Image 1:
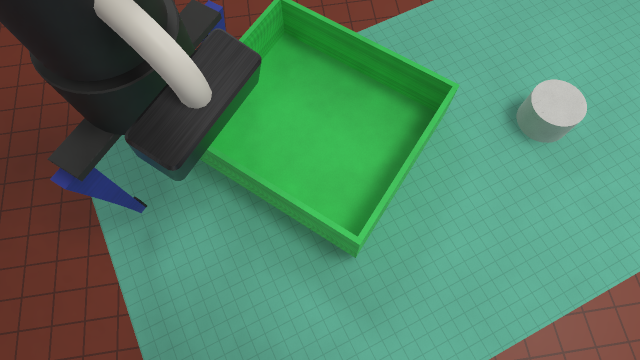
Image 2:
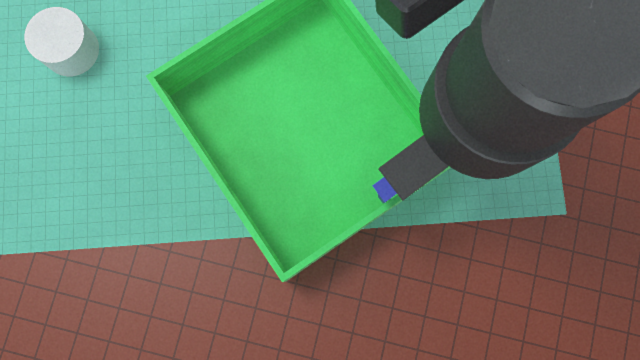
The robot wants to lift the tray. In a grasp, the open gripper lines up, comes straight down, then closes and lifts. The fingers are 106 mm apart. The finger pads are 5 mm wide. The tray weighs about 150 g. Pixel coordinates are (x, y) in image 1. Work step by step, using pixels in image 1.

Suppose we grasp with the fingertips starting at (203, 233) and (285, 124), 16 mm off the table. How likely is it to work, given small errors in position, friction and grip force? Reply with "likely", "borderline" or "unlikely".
Way in: clear.
The fingers overlap it by 27 mm from their tips.
Width at the pads: 4 mm
Once gripped, the pads press on it head-on.
Weight: about 150 g
Center of mass: (315, 123), 73 mm horizontally from the middle of where it's gripped
The pads can hold that.
Answer: likely
